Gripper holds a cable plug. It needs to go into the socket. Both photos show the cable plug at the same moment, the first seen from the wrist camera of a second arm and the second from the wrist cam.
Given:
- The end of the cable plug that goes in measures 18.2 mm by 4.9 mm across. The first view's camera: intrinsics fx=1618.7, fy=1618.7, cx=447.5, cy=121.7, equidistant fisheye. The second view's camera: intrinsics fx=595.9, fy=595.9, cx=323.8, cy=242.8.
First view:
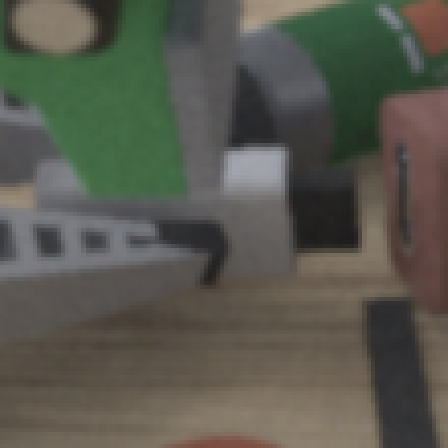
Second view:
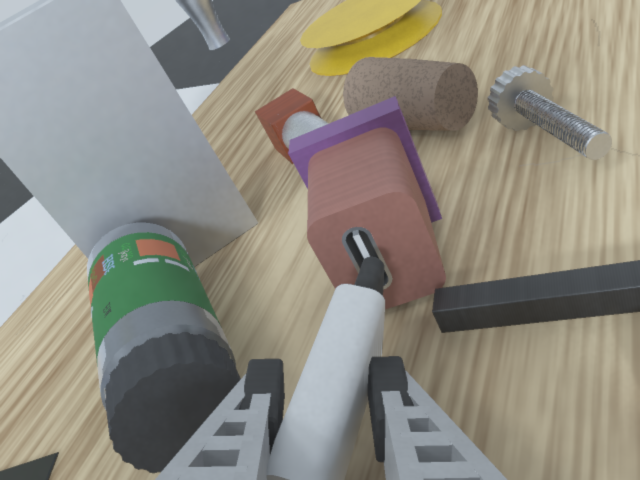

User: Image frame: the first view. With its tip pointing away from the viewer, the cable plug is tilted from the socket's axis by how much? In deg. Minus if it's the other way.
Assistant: -19

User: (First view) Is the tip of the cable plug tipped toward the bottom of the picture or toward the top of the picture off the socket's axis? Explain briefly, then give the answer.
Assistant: Tip at (358, 211)
30 mm back along its center line: (179, 216)
If it were straight, that would be at (182, 242)
The difference has a component of 26.4 px toward the top of the picture
At about 6.12 px/mm, that's 26.4 / 6.12 = 4.3 mm
Its tail end leans asin(4.3 / 30) = 8° that way, so its tip points toward the bottom of the picture
=> down

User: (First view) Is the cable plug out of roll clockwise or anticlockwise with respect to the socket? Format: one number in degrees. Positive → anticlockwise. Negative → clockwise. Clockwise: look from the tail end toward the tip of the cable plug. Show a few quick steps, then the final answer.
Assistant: Across its tip, its midline runs from (358, 222) to (359, 200)
Matched to the socket, that would run from (358, 217) to (359, 204)
So it's rolled about 23° clockwise
=> -23
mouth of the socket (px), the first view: (404, 197)
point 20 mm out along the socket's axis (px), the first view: (289, 218)
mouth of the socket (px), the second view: (367, 260)
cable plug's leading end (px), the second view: (373, 283)
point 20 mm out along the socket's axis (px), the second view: (374, 318)
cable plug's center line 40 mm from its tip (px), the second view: (318, 441)
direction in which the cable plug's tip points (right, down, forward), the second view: [0.31, -0.68, 0.67]
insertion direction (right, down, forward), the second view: [-0.01, -0.59, 0.81]
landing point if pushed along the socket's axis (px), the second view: (370, 261)
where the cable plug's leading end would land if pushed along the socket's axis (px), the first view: (405, 202)
